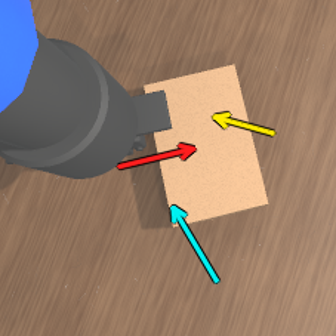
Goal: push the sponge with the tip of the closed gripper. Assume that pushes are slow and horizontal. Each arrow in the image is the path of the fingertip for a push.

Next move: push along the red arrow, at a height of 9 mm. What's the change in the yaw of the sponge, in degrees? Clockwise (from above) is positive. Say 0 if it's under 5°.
0
